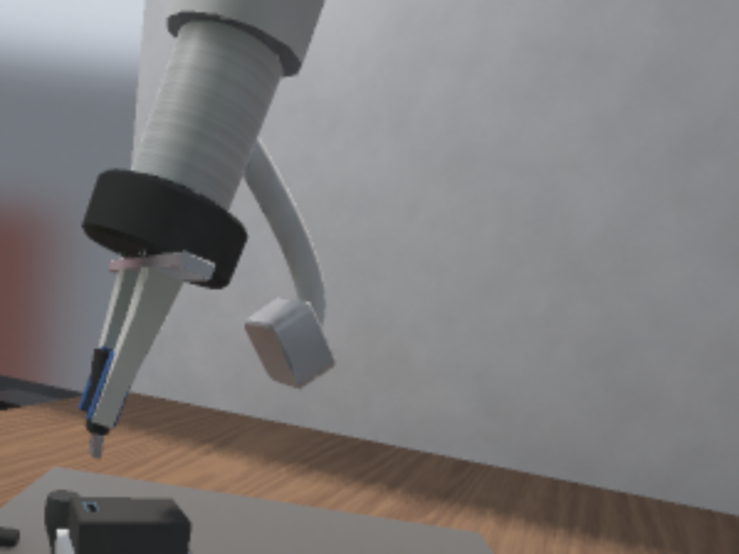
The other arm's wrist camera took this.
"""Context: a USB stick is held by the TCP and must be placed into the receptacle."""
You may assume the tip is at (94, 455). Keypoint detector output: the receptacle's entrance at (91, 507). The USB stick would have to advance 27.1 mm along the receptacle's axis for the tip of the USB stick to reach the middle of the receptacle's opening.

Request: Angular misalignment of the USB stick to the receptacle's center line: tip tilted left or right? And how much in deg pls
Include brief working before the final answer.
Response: Tip at (94, 455)
30 mm back along its center line: (101, 393)
If it were straight, that would be at (99, 394)
The difference has a component of 2.1 px right
At about 2.11 px/mm, that's 2.1 / 2.11 = 1.0 mm
Its upper end leans asin(1.0 / 30) = 2° that way, so its tip points left
=> Left, 2 deg
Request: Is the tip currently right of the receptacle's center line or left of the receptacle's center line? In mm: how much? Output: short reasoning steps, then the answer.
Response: Tip at (94, 455), receptacle at (91, 507)
Gap along the axis ≈ 27.1 mm
Pushed straight in, it lands at (91, 507)
Its miss has a component of 0.1 px right
Scale that way ≈ 1.98 px/mm
Offset = 0.1 / 1.98 = 0.1 mm
=> Right, 0.1 mm
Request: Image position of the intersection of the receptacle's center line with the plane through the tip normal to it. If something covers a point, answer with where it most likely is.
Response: (94, 455)
